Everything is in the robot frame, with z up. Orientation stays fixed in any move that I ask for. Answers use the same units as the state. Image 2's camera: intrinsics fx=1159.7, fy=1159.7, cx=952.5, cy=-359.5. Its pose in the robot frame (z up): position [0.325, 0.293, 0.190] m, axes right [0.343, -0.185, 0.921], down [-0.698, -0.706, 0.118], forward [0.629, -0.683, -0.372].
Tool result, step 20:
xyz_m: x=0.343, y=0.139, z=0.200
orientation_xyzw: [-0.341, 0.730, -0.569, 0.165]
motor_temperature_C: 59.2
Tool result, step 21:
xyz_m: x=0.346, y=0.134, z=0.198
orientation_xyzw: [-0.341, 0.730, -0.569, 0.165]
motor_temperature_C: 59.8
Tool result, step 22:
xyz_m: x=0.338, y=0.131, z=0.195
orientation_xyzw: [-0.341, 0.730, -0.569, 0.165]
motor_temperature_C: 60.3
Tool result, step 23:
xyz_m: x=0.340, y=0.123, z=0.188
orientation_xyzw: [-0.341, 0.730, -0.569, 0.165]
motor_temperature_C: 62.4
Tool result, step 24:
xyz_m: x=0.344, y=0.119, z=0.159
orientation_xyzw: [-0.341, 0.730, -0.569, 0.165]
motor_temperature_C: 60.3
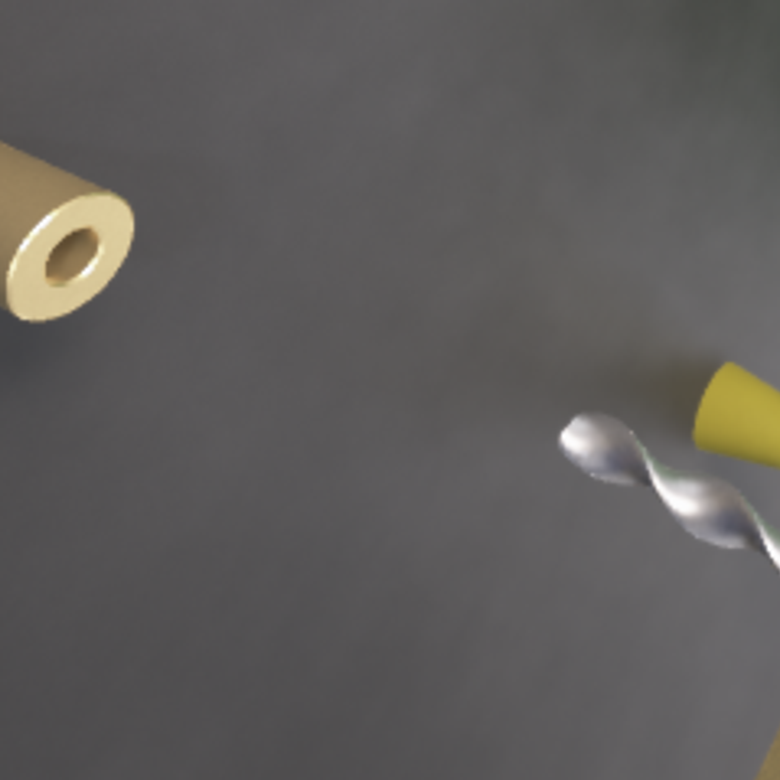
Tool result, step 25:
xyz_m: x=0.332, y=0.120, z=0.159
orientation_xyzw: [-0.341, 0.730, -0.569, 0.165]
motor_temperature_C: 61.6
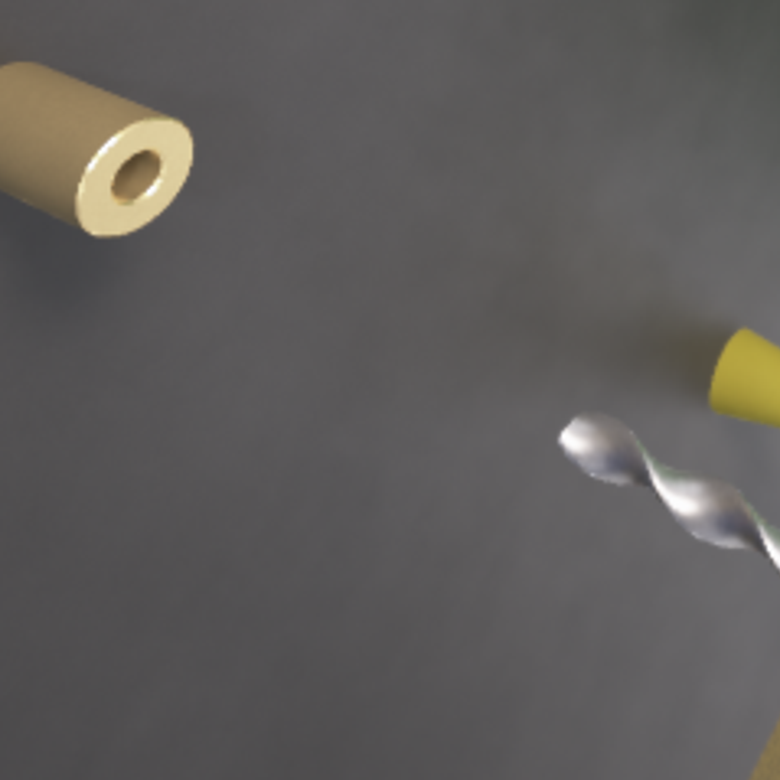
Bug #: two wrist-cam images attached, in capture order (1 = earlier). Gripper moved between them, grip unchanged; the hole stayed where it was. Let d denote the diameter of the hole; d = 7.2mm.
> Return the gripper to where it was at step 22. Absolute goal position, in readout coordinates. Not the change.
x=0.338, y=0.131, z=0.195
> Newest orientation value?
[-0.341, 0.730, -0.569, 0.165]
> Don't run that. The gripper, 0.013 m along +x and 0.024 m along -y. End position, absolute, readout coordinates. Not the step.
x=0.345, y=0.096, z=0.159
